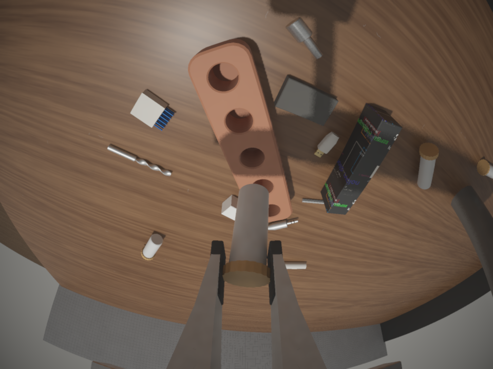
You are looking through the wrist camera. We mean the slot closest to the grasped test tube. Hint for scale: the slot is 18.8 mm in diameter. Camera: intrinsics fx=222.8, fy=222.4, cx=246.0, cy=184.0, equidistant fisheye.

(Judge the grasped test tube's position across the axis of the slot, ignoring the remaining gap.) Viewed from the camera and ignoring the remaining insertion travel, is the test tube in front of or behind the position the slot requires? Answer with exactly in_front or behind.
in_front

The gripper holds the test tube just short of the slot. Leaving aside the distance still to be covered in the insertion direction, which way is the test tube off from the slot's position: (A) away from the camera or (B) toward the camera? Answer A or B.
B

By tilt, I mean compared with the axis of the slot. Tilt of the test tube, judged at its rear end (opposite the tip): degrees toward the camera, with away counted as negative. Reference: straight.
-2.1°

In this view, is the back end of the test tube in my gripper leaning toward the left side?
Yes

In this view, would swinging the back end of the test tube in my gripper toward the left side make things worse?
Yes
